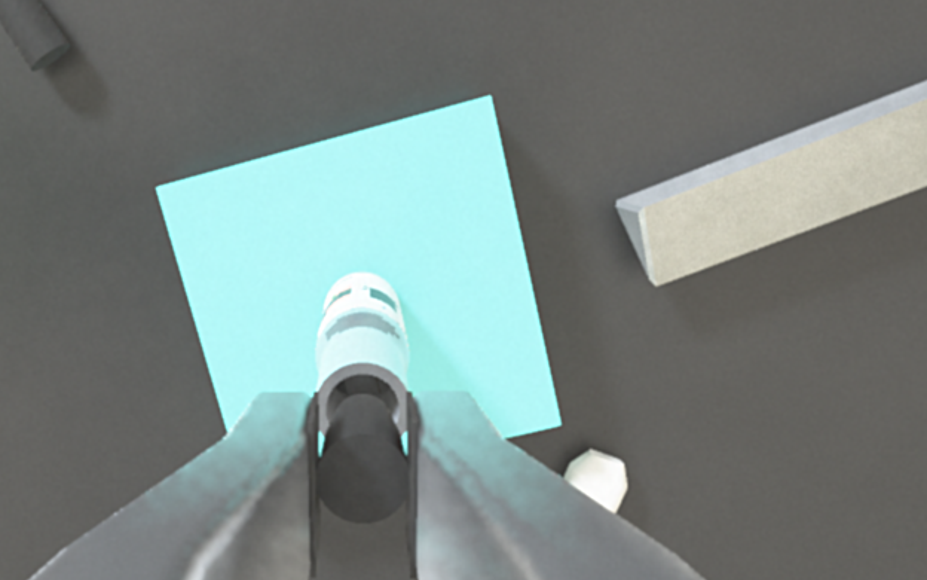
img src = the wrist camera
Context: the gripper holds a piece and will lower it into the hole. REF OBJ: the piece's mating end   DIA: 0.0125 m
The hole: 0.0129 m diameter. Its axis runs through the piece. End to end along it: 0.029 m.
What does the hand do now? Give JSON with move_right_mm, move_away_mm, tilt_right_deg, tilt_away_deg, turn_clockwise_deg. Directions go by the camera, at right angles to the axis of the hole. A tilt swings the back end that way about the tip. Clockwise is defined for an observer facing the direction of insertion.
{"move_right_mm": 0.0, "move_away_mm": 0.0, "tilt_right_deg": 0, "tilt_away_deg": 0, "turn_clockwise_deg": 0}
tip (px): [362, 422]
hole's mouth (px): [362, 409]
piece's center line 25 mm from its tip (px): [362, 470]
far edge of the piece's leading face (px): [362, 449]
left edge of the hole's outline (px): [325, 409]
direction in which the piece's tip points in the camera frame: [0.06, -0.25, 0.97]
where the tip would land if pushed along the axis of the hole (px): [362, 409]
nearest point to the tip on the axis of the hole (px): [362, 422]
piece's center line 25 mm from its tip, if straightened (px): [362, 470]
